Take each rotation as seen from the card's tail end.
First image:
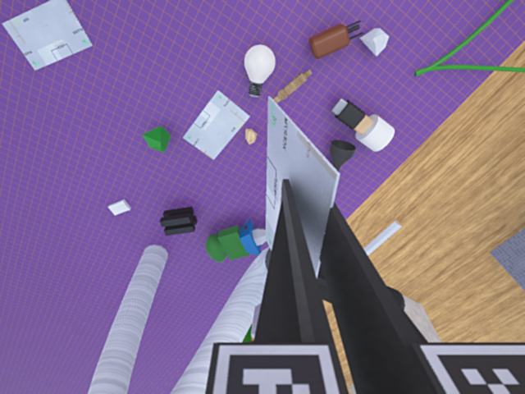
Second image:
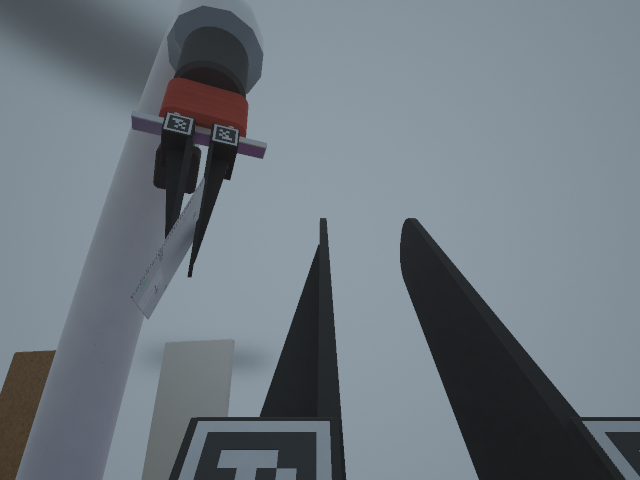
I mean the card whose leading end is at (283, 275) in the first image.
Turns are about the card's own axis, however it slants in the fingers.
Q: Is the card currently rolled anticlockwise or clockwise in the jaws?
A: anticlockwise
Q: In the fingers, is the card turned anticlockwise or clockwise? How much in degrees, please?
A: 19° anticlockwise
